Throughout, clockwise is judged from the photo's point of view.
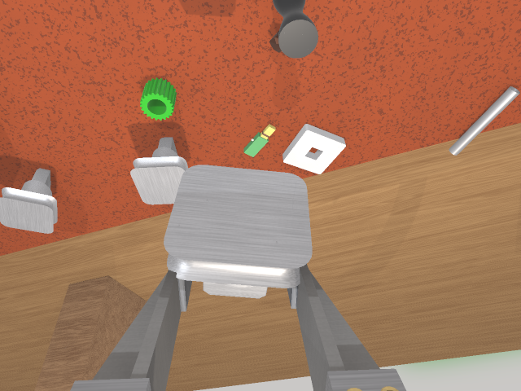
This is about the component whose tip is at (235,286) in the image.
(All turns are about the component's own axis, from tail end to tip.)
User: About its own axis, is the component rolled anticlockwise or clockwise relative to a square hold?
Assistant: Clockwise
